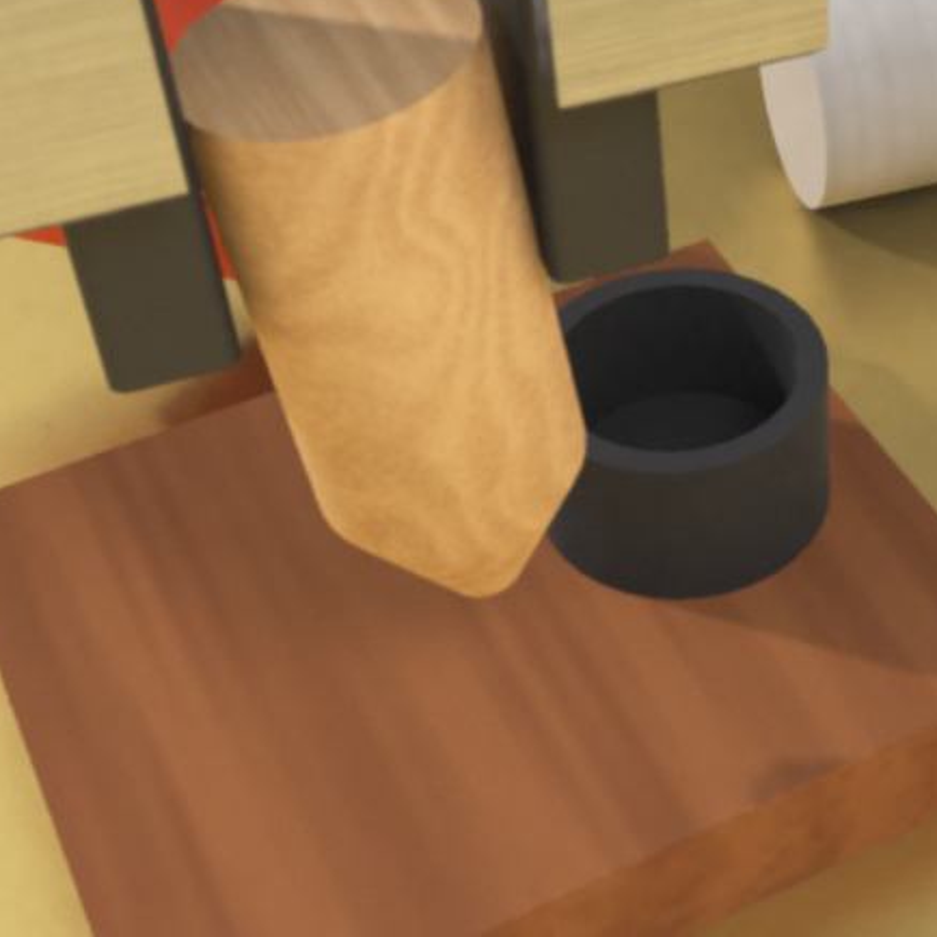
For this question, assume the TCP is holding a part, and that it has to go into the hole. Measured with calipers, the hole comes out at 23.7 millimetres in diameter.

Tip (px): (484, 567)
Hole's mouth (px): (675, 365)
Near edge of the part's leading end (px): (486, 595)
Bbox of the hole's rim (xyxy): [550, 285, 799, 451]
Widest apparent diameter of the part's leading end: 77 px
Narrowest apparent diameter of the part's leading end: 54 px
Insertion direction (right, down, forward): [0.02, 0.76, 0.65]
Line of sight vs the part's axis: 44°
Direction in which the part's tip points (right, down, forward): [0.11, 0.75, 0.66]
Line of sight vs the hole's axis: 48°
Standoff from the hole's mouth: 0.5 mm
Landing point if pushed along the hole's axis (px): (485, 571)
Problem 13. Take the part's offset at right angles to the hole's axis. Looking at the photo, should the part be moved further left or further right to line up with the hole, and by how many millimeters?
Further right, 19.1 mm
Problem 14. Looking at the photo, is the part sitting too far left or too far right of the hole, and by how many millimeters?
Too far left, 19.1 mm
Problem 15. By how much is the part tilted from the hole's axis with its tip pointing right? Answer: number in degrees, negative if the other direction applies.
5
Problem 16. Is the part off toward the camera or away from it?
toward
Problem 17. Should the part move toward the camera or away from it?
away
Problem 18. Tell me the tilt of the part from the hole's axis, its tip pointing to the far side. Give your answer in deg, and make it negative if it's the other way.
0
